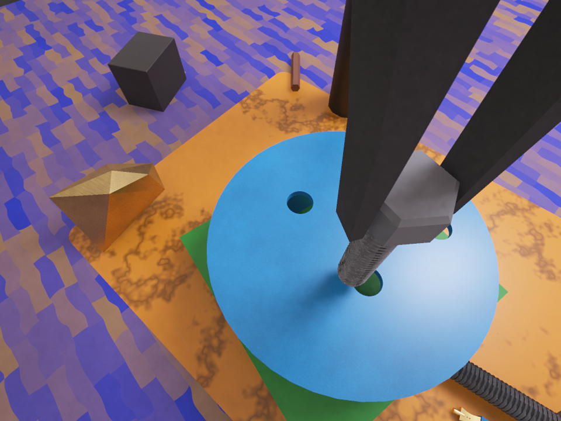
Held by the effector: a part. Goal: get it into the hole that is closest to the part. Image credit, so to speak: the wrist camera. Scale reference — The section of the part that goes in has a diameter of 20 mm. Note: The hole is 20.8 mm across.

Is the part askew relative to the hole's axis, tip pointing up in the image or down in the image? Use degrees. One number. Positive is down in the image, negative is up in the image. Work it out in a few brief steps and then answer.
Tip at (352,272)
50 mm back along its center line: (372,241)
If it were straight, that would be at (372,239)
The difference has a component of 2.1 px down in the image
At about 1.85 px/mm, that's 2.1 / 1.85 = 1.1 mm
Its top leans asin(1.1 / 50) = 1° that way, so its tip points up in the image
Answer: -1
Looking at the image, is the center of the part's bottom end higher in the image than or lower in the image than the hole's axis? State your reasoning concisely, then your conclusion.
Tip at (352,272), hole at (367,280)
Gap along the axis ≈ 11.1 mm
Pushed straight in, it lands at (348,277)
Its miss has a component of 3.5 px up in the image
Scale that way ≈ 1.46 px/mm
Offset = 3.5 / 1.46 = 2.4 mm
Answer: Higher
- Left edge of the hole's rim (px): (351,280)
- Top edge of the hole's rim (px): (365,266)
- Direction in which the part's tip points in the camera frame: [0.00, 0.48, 0.88]
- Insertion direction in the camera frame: [0.00, 0.50, 0.87]
